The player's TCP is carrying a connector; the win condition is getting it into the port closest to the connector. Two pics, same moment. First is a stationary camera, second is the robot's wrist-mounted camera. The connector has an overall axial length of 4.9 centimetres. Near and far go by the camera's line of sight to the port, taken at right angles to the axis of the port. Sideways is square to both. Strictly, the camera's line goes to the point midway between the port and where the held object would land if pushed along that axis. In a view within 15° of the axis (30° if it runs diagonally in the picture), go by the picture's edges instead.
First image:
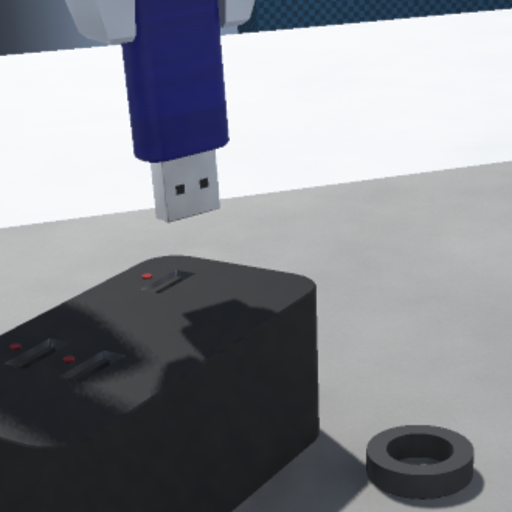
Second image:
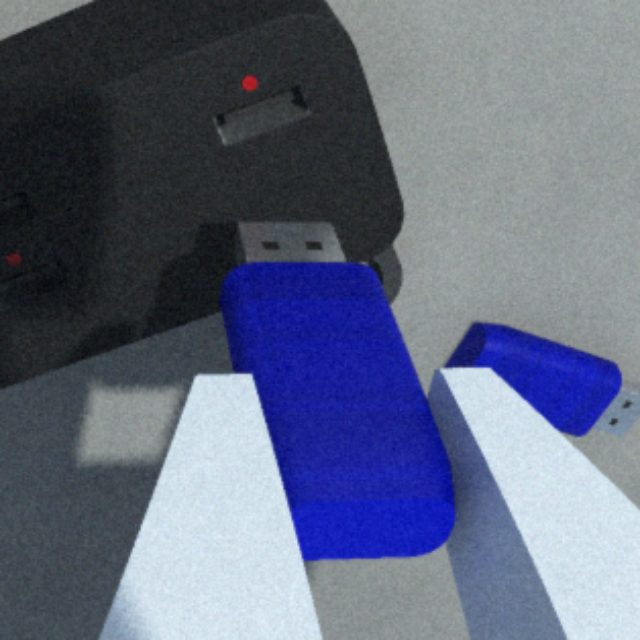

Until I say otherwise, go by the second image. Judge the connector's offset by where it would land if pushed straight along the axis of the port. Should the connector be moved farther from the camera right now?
No
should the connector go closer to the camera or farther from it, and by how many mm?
closer to the camera, 8.3 mm
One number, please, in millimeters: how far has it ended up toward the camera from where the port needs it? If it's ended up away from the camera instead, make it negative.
-8.3 mm
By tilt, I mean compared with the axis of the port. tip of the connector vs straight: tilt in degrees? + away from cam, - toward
+2°
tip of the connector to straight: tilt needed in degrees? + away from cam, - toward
-2°
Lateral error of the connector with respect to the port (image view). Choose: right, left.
Left
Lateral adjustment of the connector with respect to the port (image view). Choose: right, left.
Right
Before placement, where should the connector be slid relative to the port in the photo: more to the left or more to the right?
It should be slid more to the right.
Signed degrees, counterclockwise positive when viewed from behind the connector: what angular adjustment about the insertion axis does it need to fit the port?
+23
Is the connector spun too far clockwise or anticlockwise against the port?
clockwise
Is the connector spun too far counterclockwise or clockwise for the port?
Clockwise
